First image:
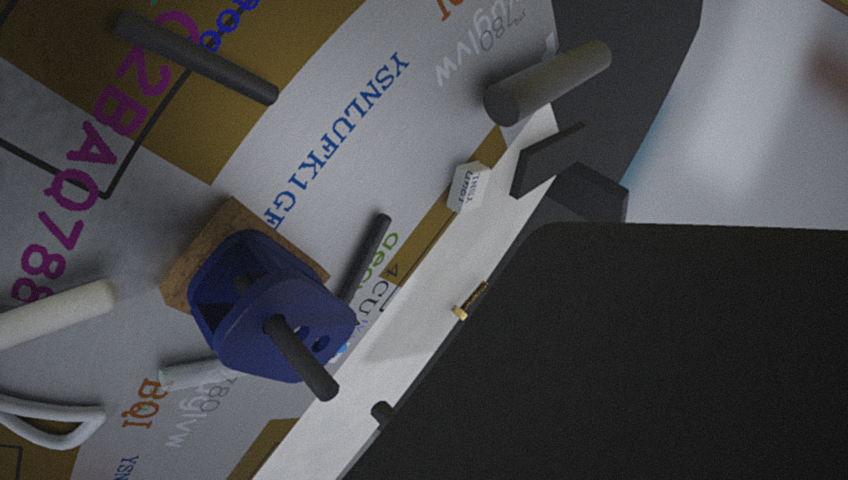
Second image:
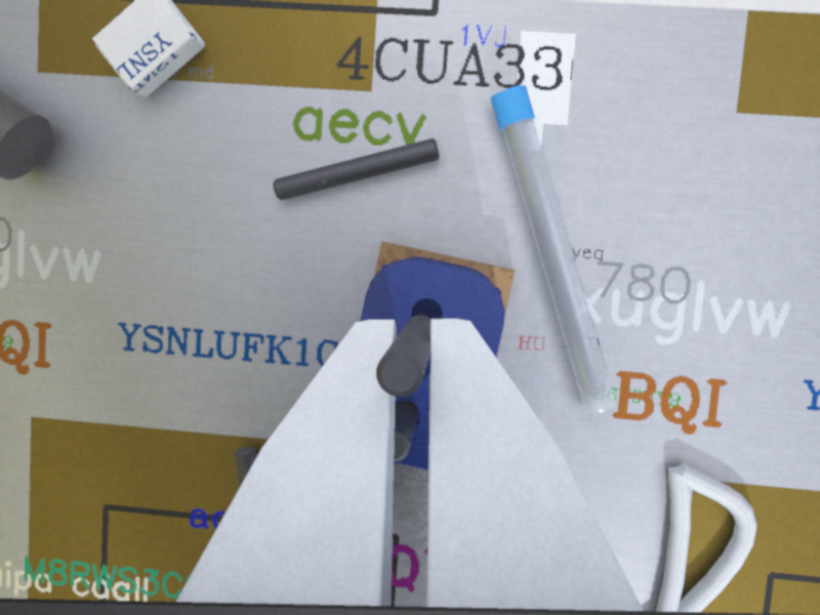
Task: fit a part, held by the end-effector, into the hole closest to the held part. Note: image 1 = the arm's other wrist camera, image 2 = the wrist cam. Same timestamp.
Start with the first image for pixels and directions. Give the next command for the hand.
It's lined up and straight, so slide it straight in.
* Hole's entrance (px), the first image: [320, 344]
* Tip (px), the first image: [376, 405]
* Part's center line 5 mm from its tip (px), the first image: [388, 417]
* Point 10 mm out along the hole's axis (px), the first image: [339, 364]
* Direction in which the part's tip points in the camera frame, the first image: [-0.70, -0.52, 0.49]
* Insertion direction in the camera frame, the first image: [-0.70, -0.52, 0.49]
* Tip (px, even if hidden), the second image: [420, 330]
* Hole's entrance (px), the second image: [426, 313]
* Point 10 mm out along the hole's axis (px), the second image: [424, 318]
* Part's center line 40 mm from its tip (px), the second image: [403, 365]
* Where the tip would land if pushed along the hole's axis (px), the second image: [427, 315]
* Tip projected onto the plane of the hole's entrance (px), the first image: [319, 344]
